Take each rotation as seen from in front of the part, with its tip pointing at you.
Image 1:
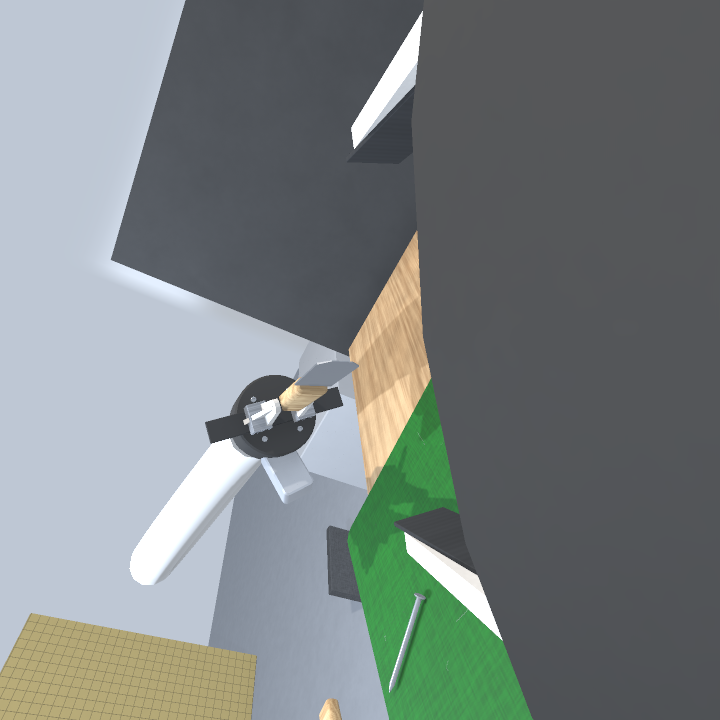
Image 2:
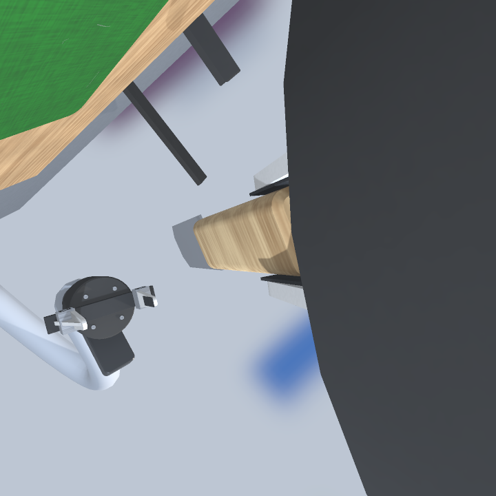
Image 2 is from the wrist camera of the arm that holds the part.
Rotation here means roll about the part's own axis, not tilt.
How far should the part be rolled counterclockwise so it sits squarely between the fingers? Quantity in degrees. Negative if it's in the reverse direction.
16
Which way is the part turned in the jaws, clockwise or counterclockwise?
Clockwise
